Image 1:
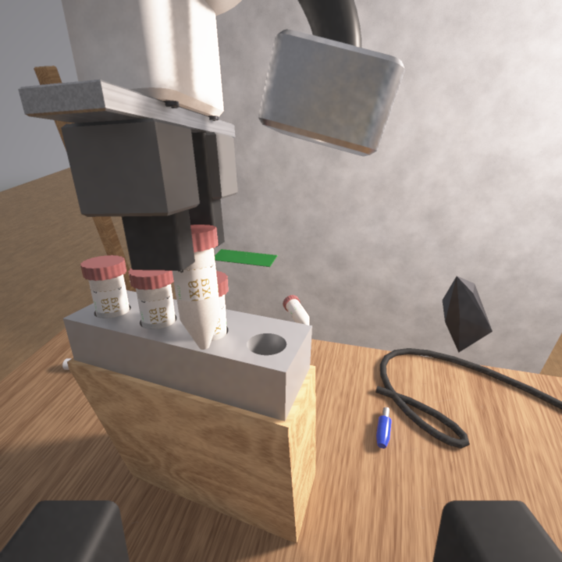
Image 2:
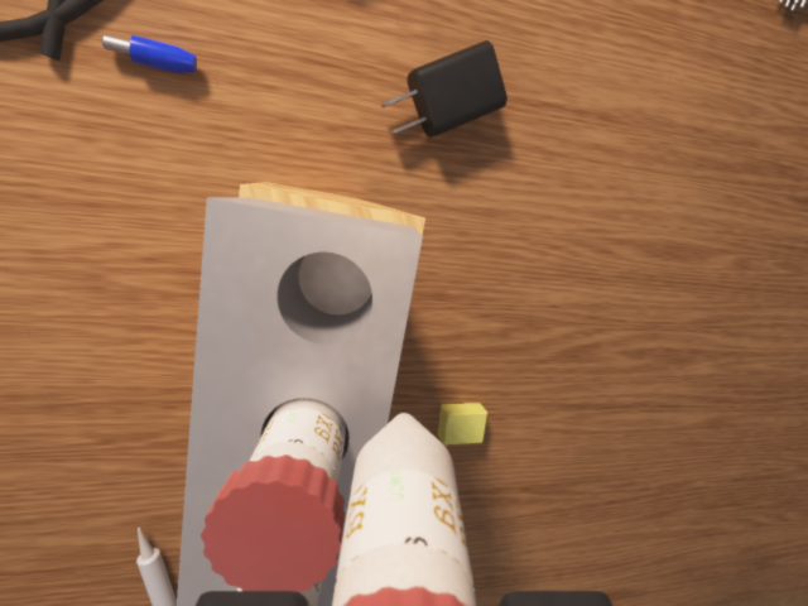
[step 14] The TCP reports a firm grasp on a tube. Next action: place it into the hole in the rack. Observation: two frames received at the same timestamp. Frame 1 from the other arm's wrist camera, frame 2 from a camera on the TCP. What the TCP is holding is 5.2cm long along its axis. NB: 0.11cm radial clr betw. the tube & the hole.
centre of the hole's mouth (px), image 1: (266, 343)
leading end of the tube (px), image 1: (204, 347)
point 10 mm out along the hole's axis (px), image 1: (266, 325)
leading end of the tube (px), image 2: (404, 422)
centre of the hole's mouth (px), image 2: (325, 299)
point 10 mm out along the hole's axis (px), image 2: (317, 312)
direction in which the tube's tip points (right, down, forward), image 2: [0.00, -0.29, 0.96]
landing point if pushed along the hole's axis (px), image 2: (403, 410)
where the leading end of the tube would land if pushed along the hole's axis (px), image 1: (205, 357)

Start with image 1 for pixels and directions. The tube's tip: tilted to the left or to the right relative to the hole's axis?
right

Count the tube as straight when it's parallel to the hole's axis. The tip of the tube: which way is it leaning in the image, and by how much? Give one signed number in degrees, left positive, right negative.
-2.4°

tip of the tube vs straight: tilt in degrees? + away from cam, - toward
-3.5°

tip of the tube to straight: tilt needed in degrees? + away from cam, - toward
+3.5°

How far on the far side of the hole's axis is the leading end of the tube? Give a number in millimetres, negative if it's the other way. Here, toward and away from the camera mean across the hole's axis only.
-7

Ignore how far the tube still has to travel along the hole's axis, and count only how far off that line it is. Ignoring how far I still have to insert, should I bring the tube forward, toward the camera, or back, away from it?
I should bring it back.

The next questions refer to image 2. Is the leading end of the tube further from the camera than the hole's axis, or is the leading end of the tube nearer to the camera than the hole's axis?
further

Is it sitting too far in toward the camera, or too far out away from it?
Too far out away from it

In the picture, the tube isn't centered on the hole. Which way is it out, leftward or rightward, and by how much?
Rightward, 18 mm

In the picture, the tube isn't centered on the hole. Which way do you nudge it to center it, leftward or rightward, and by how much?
Leftward, 18 mm
